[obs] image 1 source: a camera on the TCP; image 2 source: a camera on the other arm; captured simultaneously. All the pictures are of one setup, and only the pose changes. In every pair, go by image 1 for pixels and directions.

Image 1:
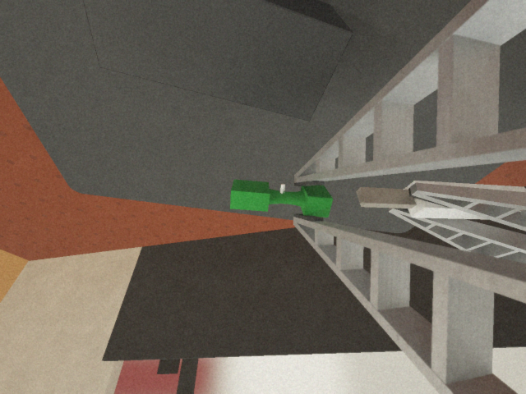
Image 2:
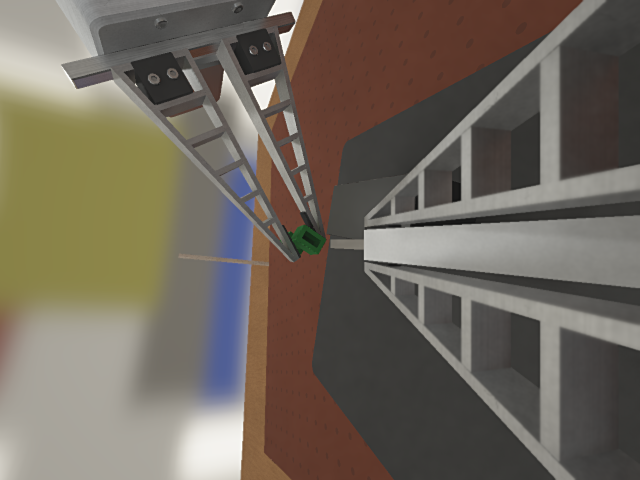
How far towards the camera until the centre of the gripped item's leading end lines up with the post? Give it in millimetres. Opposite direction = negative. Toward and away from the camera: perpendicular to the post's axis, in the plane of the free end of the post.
-4.2
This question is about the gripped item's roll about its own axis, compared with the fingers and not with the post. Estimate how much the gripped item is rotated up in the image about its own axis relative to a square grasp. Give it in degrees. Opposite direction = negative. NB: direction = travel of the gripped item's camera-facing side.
-25
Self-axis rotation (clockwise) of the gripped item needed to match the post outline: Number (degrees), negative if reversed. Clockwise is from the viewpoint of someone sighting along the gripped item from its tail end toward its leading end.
33
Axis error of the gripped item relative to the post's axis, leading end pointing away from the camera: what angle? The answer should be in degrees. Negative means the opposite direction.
-7
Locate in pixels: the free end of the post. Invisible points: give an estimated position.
[359, 196]

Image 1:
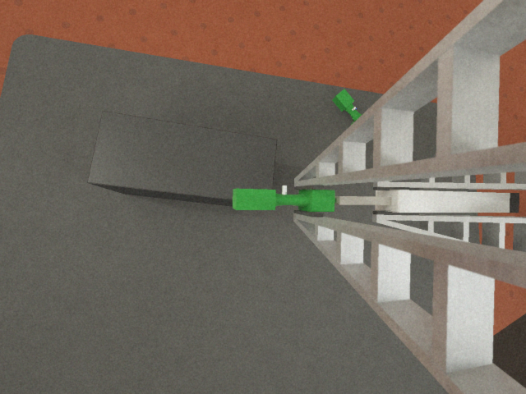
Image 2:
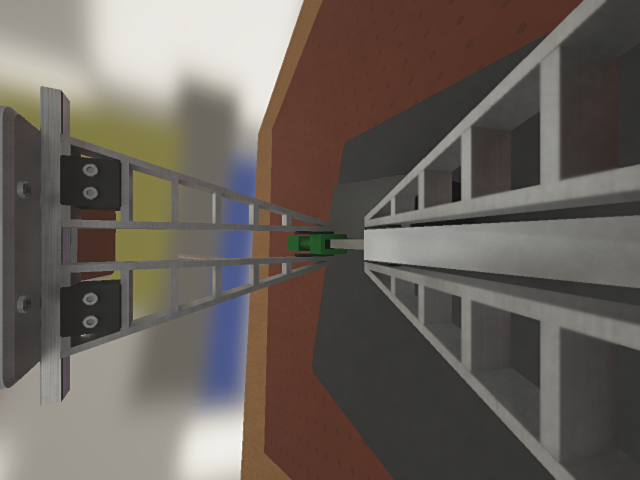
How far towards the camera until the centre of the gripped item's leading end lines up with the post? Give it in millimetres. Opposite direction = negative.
-0.2
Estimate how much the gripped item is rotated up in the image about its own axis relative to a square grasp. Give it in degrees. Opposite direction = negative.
0
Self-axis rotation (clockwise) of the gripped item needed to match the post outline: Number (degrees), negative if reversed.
0
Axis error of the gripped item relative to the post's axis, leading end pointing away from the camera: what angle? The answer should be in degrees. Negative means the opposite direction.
0
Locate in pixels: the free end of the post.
[332, 200]

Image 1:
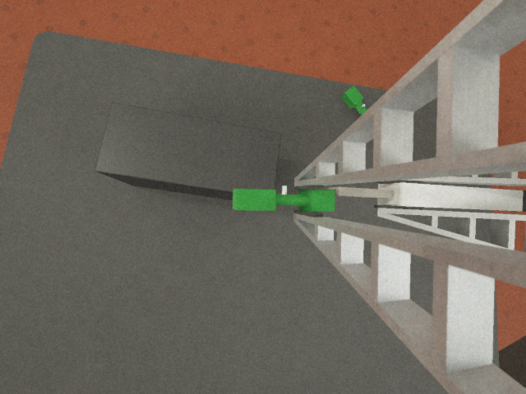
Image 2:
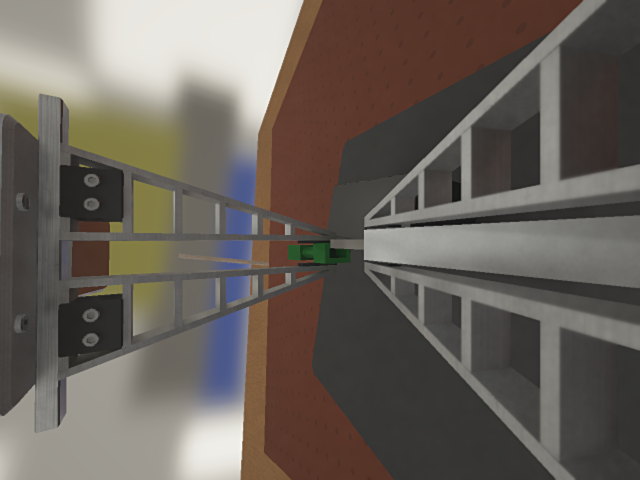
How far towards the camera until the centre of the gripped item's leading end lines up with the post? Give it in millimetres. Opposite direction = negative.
1.2
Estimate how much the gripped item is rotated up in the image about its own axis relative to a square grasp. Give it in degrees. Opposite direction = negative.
0
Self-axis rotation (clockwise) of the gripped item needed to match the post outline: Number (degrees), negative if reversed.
0
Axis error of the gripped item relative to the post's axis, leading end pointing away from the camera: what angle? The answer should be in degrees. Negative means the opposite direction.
3
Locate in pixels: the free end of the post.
[331, 191]

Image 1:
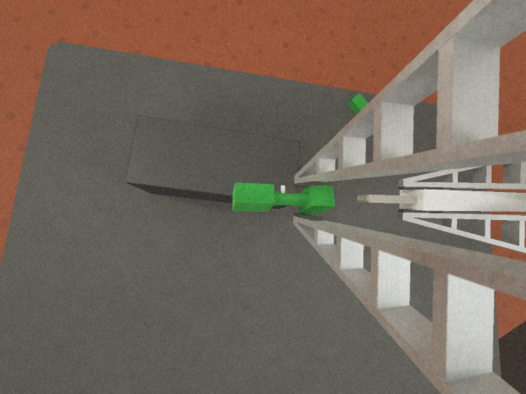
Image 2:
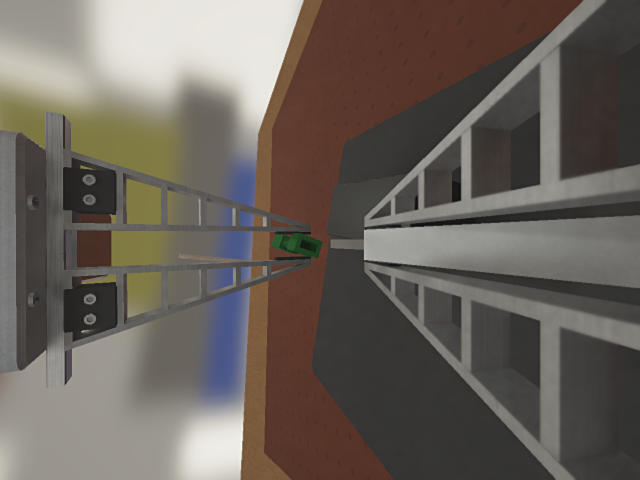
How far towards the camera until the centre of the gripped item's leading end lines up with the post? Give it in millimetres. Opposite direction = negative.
-4.6
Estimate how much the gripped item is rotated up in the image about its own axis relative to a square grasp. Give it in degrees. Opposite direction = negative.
19
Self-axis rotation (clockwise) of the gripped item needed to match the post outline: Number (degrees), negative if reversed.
19
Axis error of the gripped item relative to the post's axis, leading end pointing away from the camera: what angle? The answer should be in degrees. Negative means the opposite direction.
-1
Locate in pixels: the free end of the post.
[361, 198]

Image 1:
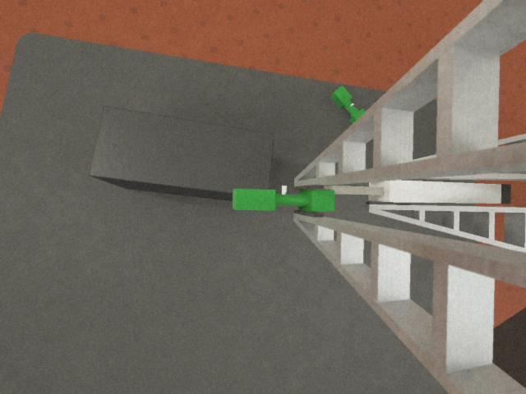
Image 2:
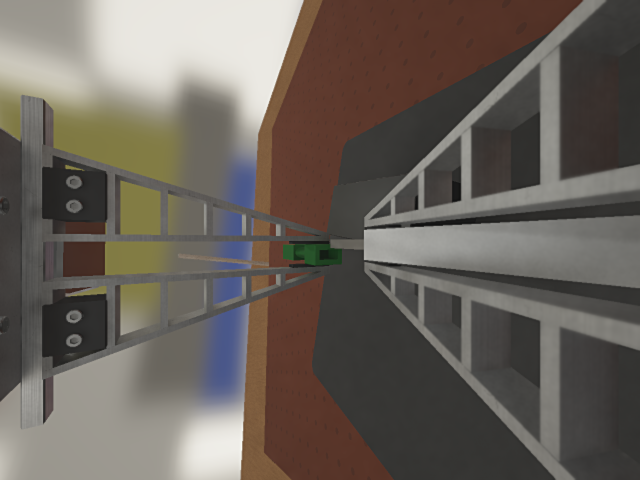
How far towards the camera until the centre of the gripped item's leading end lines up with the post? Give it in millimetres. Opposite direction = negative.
-4.1
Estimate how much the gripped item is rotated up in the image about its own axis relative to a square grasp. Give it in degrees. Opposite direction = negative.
0
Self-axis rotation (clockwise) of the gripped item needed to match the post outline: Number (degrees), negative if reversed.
0
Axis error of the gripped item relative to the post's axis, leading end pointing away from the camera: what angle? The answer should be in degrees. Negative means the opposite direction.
0
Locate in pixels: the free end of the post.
[325, 189]

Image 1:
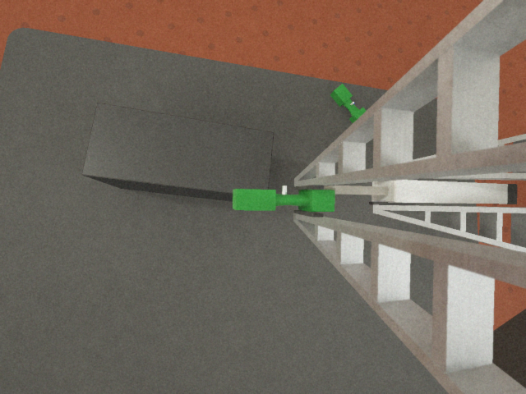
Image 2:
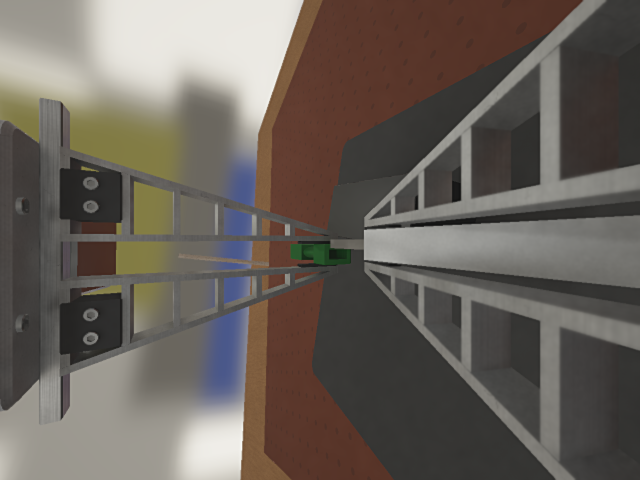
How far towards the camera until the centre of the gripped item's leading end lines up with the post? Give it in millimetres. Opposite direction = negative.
0.4
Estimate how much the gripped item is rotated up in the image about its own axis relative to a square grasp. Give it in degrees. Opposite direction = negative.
0
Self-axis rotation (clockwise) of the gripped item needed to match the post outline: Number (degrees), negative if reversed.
0
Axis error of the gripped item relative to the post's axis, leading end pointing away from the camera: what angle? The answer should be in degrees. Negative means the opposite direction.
0
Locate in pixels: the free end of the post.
[328, 189]
